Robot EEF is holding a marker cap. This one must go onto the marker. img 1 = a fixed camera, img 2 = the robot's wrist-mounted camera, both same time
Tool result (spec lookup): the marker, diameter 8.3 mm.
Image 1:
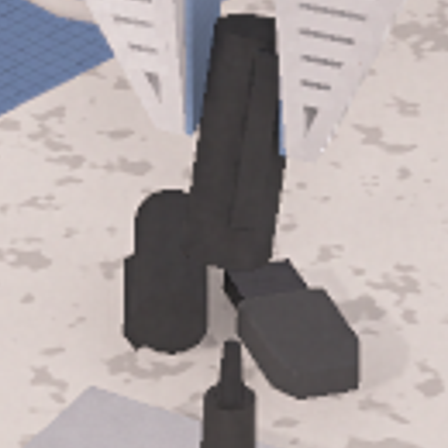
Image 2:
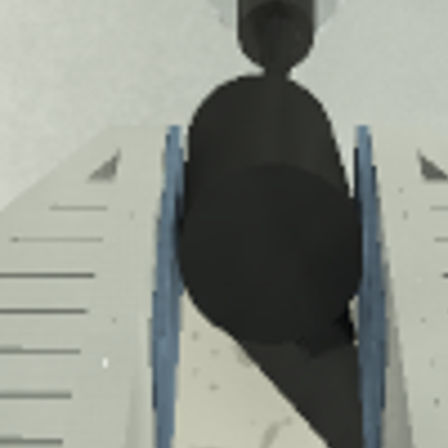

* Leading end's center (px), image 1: (225, 255)
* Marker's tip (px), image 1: (232, 344)
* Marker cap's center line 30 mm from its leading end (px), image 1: (257, 50)
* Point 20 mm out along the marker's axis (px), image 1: (237, 222)
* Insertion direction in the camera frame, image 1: [-0.03, 0.85, 0.52]
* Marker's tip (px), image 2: (276, 73)
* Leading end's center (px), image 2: (260, 145)
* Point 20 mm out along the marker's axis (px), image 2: (277, 174)
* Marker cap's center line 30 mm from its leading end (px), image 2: (270, 242)
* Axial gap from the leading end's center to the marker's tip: 14.5 mm
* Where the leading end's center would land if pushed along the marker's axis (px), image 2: (261, 75)
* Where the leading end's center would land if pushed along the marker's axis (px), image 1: (222, 342)

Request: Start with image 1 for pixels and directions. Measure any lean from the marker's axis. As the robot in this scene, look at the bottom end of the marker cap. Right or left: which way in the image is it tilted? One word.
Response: left

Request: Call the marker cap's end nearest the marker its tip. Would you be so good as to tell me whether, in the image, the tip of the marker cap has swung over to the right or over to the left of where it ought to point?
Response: It has swung 6° over to the left.

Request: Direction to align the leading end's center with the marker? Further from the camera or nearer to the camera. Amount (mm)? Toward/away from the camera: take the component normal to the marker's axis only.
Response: Nearer, 0.3 mm

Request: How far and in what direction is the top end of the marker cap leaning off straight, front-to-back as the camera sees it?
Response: 13° away from the camera

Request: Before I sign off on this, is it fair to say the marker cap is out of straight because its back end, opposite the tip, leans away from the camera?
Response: Yes

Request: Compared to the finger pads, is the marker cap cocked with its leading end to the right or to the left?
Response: Left
